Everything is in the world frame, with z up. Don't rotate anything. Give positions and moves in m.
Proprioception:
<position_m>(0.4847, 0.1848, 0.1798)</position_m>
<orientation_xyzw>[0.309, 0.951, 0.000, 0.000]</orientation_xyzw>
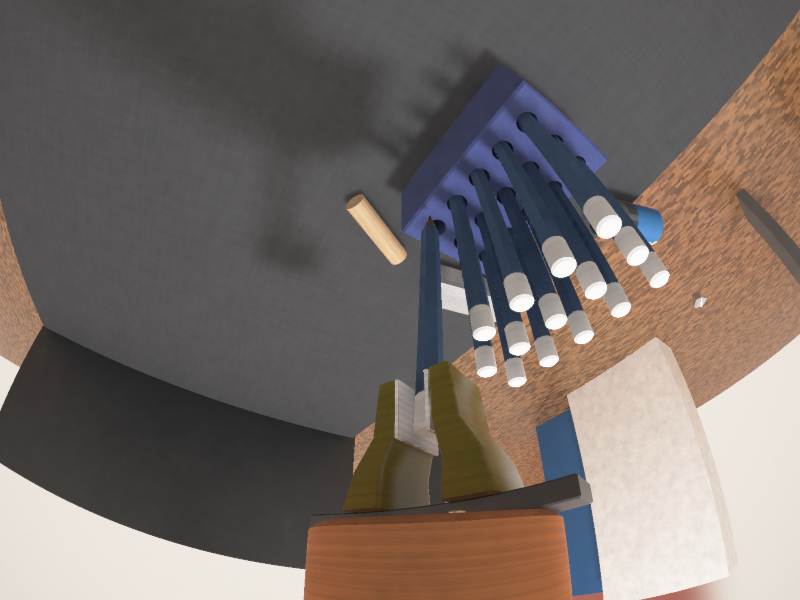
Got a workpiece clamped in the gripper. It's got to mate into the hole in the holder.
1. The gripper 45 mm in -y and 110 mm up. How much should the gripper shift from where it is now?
(0.0000, -0.0450, 0.1100)
